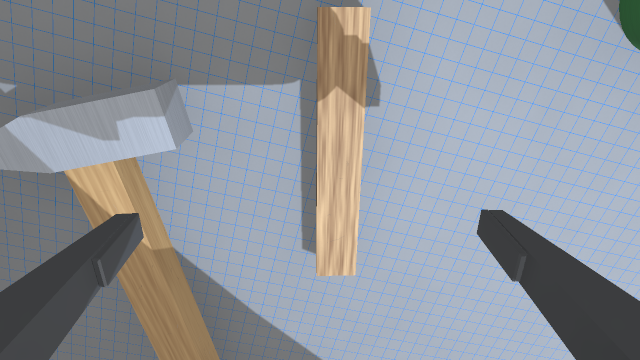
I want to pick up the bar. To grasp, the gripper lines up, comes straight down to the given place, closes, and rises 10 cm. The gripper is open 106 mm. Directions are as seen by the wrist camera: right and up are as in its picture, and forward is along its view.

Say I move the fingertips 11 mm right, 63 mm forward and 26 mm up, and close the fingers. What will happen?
It's held firmly, and lifts cleanly.

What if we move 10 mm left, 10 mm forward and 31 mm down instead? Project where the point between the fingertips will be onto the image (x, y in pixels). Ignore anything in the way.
(284, 310)

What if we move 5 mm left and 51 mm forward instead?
(302, 210)

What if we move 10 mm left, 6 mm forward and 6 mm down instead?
(283, 240)

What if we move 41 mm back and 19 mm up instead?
(307, 153)

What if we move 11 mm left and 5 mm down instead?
(276, 239)

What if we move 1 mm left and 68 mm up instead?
(309, 8)

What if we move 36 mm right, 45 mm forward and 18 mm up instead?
(398, 169)

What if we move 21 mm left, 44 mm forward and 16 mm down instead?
(264, 247)
